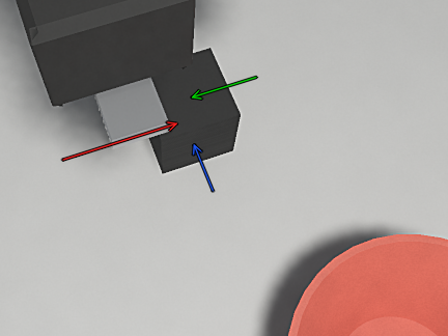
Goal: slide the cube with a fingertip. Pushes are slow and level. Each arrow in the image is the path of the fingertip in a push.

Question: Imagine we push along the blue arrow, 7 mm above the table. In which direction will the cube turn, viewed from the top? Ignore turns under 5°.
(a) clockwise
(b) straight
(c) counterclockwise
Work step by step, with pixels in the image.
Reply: The push goes from (212, 190) to (194, 145).
In the image, it goes mostly up.
The center of mass is at (185, 112). Projected to the push's height, it's at (185, 125).
The push's line passes through the center of mass.
Pushing up, through the center of mass, slides it with almost no turn.
Answer: b
